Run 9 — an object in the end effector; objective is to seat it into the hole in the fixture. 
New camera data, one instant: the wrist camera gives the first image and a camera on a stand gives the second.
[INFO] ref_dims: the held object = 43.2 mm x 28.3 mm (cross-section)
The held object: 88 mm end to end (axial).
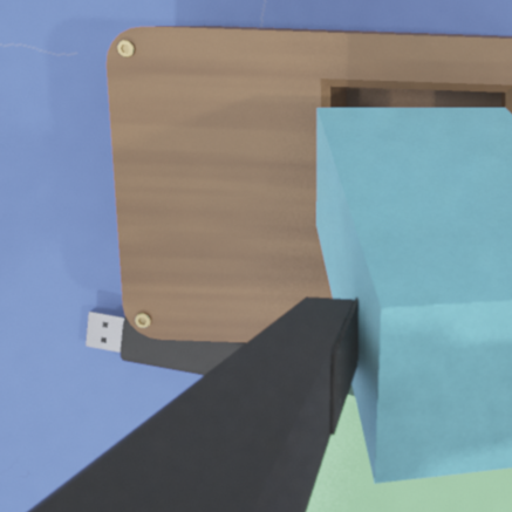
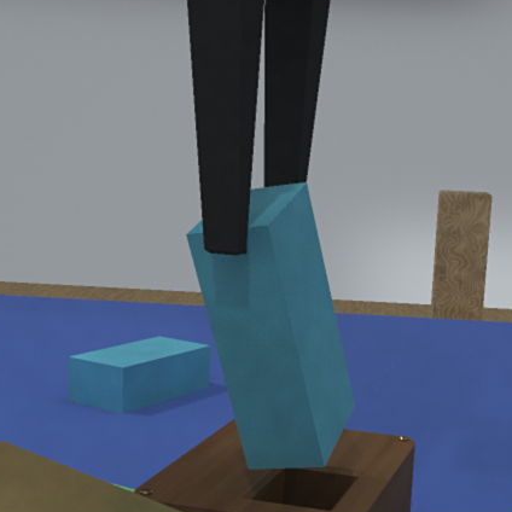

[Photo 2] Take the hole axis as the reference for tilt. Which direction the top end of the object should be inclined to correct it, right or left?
It should be inclined to the right.
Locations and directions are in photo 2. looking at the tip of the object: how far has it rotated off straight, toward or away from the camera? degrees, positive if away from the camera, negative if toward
+12.2°
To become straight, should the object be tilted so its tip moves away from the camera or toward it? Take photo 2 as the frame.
It should be tilted so its tip moves toward the camera.
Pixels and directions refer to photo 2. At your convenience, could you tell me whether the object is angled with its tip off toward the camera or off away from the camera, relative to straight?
Away
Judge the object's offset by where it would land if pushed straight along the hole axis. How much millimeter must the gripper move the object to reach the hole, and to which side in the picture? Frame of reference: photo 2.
1.6 mm to the right
